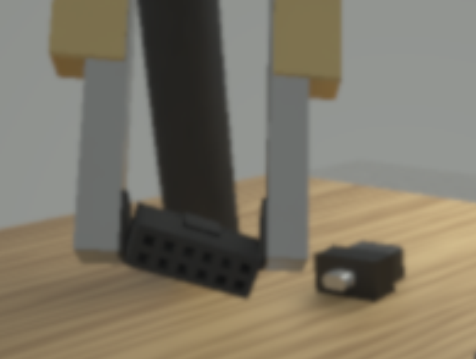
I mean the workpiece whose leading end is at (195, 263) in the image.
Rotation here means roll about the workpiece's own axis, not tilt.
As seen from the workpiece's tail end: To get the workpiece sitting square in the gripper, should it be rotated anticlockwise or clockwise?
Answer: Clockwise
